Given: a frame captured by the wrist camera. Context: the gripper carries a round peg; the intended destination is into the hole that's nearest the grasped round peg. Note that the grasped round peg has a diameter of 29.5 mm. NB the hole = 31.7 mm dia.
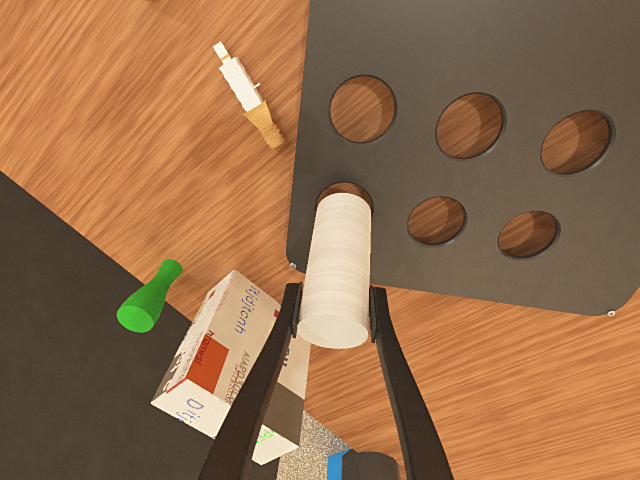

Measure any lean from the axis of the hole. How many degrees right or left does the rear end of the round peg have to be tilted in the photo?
3° right.
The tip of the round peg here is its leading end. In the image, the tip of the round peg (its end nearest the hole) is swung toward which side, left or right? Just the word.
right
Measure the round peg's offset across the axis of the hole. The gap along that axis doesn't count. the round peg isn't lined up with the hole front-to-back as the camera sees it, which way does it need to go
back, away from the camera
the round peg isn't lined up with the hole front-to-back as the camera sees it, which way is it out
forward, toward the camera
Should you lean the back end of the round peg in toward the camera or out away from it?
toward
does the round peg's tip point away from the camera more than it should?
no
